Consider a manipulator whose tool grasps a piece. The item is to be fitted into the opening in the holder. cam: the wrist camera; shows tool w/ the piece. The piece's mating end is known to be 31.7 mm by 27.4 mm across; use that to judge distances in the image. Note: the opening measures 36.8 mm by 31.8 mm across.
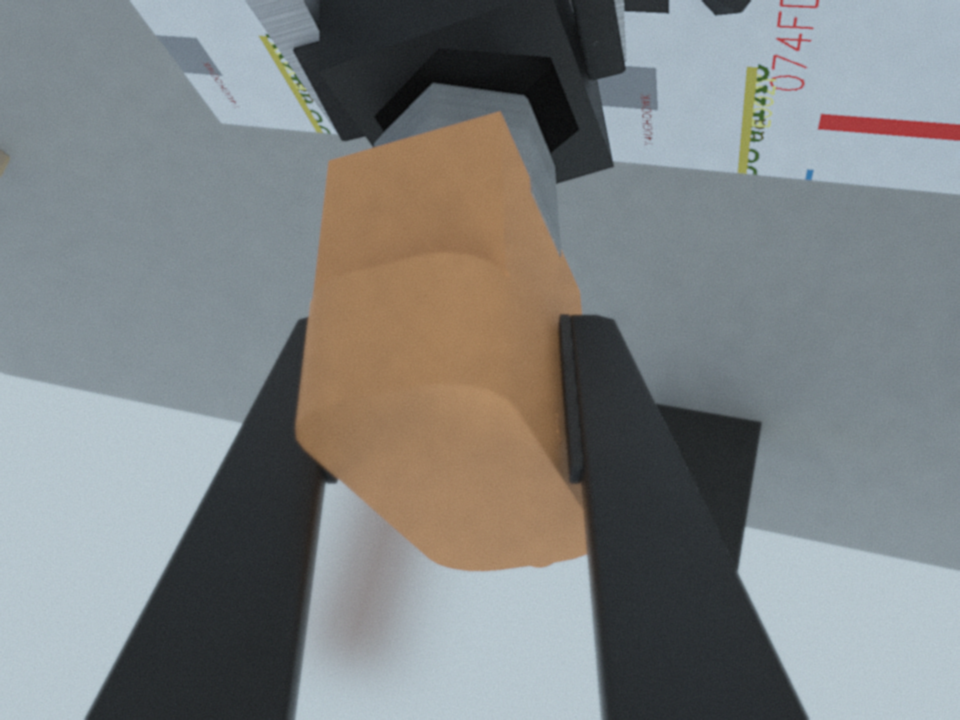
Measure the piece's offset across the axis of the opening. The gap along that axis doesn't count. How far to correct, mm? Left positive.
-2.7 mm
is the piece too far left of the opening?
yes
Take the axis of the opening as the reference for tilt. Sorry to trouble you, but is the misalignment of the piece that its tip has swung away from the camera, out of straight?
Yes
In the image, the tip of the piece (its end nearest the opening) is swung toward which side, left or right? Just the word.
right
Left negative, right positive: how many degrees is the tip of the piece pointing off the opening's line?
4°
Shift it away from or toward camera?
Toward
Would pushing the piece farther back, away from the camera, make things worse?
Yes
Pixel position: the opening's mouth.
(478, 123)
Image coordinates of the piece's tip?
(465, 148)
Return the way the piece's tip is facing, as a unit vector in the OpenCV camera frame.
[-0.01, -0.84, 0.55]
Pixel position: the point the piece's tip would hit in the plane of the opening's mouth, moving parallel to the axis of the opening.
(464, 129)
